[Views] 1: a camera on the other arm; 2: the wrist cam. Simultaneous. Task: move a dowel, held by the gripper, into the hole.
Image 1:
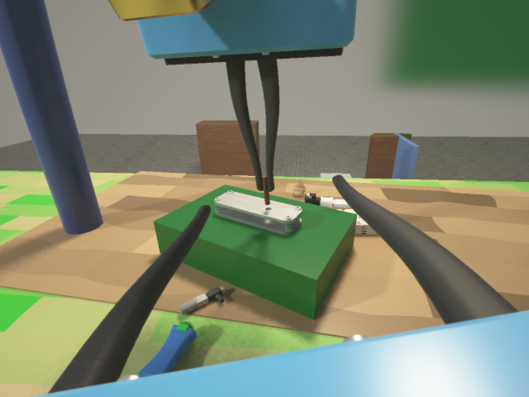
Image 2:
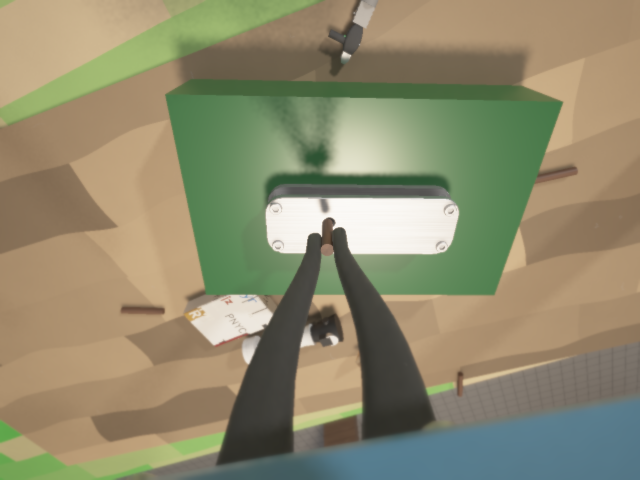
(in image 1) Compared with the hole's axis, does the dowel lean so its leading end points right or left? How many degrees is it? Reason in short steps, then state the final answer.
Leading end at (267, 203)
30 mm back along its center line: (264, 177)
If it were straight, that would be at (267, 174)
The difference has a component of 2.5 px left
At about 1.09 px/mm, that's 2.5 / 1.09 = 2.3 mm
Its back end leans asin(2.3 / 30) = 4° that way, so its leading end points right
So: Right, 4°

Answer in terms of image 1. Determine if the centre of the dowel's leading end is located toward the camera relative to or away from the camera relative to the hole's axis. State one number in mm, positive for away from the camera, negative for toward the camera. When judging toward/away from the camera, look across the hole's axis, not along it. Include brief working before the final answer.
Image 1: leading end at (267, 203), hole at (268, 208)
Image 2: leading end at (327, 223), hole at (329, 222)
Let g be the gap along the axis, d the offset away from image 1's camera, and s the offset to the right in image 1
s ≈ -0.9 mm
In image 1 it looks 4.9 mm out along the axis: 0.89 g + 0.45 d = 4.9
In image 2 it looks 0.4 mm out along the axis: 0.51 g + 0.77 d + 0.39 s = 0.4
Solving: g = 7.5 mm, d = -4.0 mm
So: -4.0

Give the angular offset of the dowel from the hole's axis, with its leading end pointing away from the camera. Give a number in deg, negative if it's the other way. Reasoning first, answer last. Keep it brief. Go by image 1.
If it were straight, the dowel would be seen about 64° from end-on
It's seen about 54° from end-on
Its back end leans 64 - 54 = 10° toward the camera, so its leading end points away from the camera
So: 10

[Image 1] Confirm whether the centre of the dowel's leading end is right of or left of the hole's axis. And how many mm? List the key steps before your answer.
Leading end at (267, 203), hole at (268, 208)
Gap along the axis ≈ 7.6 mm
Pushed straight in, it lands at (267, 210)
Its miss has a component of 0.9 px left
Scale that way ≈ 1.01 px/mm
Offset = 0.9 / 1.01 = 0.9 mm
So: Left, 0.9 mm

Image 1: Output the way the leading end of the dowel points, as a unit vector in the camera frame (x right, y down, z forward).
[0.09, 0.82, 0.56]

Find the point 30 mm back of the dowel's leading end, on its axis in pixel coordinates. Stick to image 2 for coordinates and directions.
(327, 248)

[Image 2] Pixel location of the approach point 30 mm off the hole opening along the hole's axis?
(331, 258)

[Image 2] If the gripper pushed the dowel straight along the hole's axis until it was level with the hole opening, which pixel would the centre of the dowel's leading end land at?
(326, 215)
